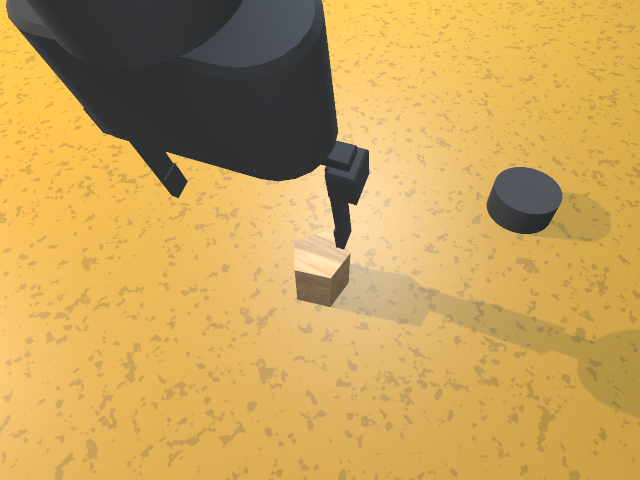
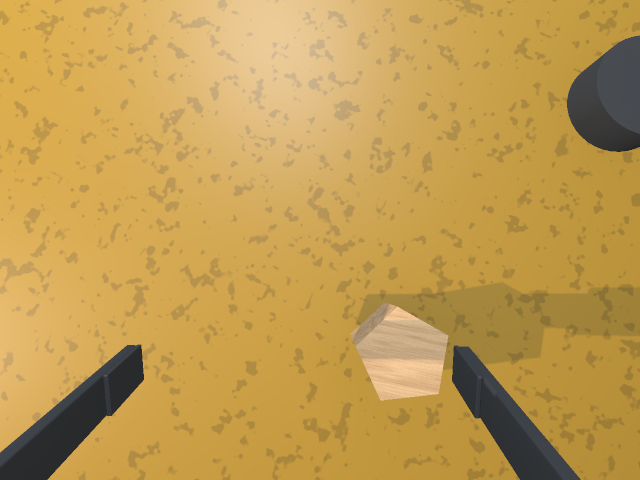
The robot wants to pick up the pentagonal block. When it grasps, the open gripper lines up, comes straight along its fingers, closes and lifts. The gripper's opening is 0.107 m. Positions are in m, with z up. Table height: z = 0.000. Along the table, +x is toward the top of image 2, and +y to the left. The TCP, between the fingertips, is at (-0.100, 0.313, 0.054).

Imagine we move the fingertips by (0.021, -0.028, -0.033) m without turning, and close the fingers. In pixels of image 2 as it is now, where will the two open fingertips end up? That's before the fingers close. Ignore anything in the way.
(244, 297) and (492, 298)

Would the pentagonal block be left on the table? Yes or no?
Yes

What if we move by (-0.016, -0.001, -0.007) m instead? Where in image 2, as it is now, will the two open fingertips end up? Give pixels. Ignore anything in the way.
(154, 402) and (451, 404)

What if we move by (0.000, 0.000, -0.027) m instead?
(173, 348) and (431, 349)

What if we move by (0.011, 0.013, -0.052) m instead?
(166, 315) and (389, 315)
